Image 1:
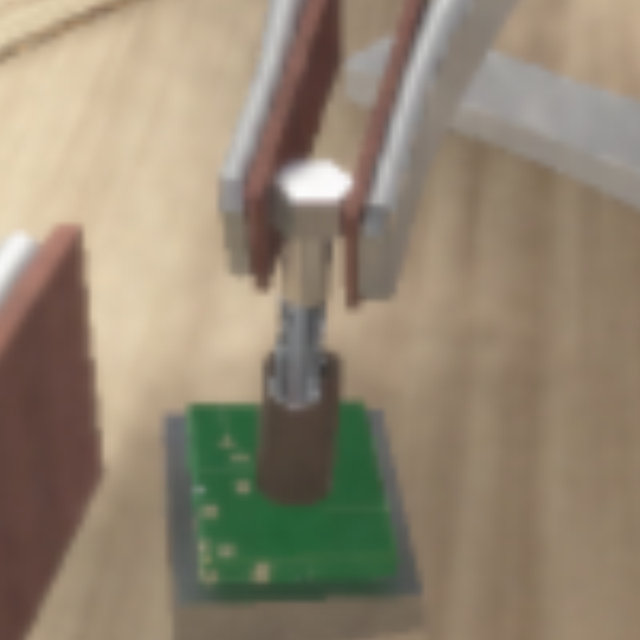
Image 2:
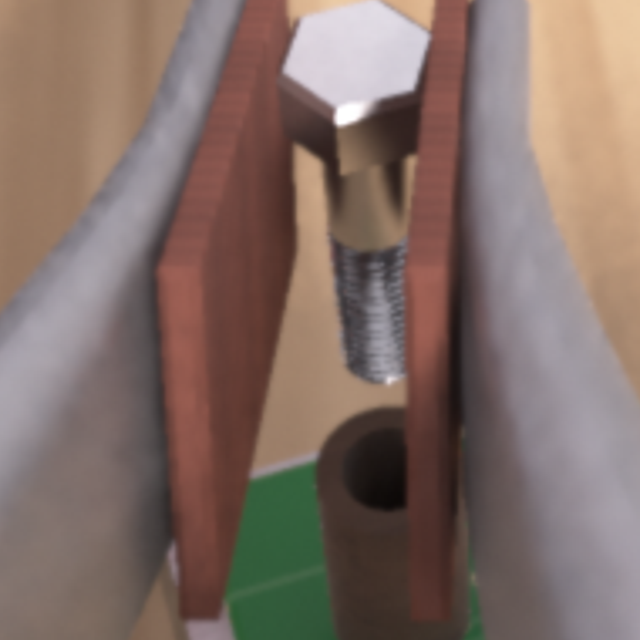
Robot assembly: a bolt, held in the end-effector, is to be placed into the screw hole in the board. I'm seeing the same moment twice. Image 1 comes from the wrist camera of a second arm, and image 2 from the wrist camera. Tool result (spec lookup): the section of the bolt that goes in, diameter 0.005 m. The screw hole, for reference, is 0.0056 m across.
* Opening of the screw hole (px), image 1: (304, 365)
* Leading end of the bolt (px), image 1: (295, 394)
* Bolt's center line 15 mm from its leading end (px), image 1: (306, 273)
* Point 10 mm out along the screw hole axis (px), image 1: (310, 288)
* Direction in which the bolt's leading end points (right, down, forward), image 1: [-0.14, 0.86, 0.49]
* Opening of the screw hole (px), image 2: (389, 468)
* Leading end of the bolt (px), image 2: (382, 351)
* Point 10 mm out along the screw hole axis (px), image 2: (381, 366)
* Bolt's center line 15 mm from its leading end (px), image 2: (368, 189)
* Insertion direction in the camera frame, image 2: [0.00, 0.72, 0.69]
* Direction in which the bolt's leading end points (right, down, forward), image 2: [0.00, 0.72, 0.69]
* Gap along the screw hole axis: 1.4 mm
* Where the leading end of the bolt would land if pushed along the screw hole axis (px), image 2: (383, 365)
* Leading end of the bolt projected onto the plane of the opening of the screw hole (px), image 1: (294, 404)

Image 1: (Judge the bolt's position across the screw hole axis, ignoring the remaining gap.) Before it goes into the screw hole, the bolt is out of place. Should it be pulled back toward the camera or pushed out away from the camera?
Pushed out

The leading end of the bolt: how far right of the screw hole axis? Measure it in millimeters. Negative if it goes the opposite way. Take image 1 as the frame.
-0.6
